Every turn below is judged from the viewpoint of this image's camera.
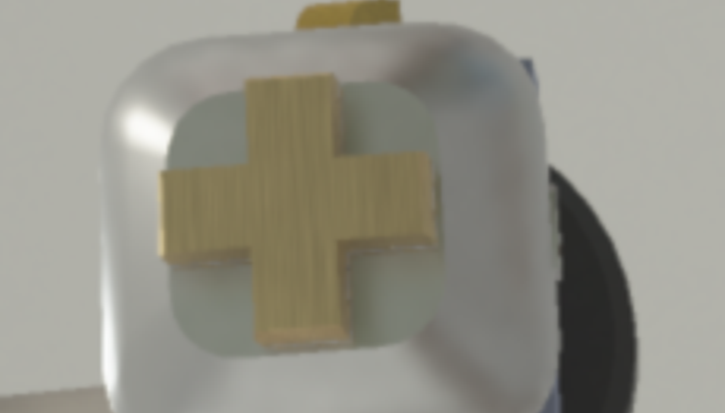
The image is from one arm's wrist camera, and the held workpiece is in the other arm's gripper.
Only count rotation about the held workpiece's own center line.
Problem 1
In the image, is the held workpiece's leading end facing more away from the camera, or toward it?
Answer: toward

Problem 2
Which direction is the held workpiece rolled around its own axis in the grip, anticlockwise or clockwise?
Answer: clockwise
